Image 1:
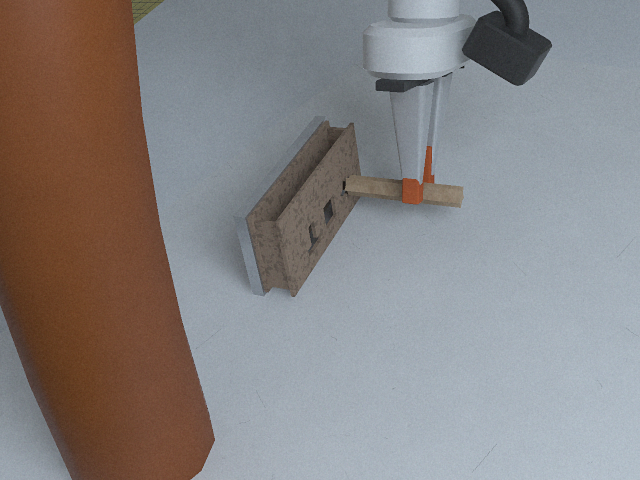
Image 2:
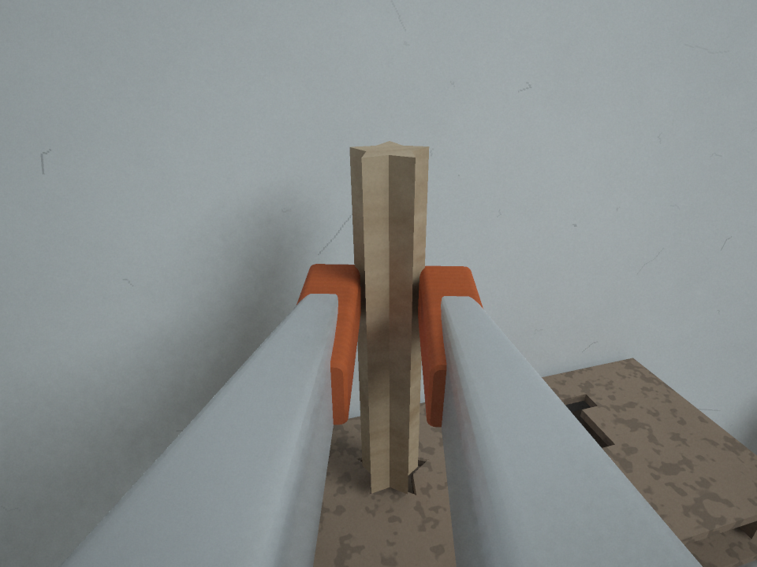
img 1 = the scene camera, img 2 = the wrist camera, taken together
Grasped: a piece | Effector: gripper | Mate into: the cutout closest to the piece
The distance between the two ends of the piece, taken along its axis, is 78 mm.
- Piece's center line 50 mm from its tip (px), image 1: [419, 192]
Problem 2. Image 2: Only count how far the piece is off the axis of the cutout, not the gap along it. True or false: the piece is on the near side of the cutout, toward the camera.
True
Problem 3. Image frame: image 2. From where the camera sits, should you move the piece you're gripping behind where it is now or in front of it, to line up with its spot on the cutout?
Behind
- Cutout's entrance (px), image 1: [345, 189]
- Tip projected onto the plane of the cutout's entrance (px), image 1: [346, 184]
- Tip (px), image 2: [389, 473]
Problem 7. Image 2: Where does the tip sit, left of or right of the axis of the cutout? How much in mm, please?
Left, 1 mm
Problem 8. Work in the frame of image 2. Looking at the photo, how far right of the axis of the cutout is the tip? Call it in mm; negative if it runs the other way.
-1
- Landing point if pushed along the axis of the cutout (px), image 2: [389, 478]
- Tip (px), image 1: [348, 184]
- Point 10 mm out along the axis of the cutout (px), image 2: [392, 439]
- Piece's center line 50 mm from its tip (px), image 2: [389, 295]
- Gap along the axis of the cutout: 2 mm
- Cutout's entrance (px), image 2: [392, 468]
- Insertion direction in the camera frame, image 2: [0.01, 0.88, 0.47]
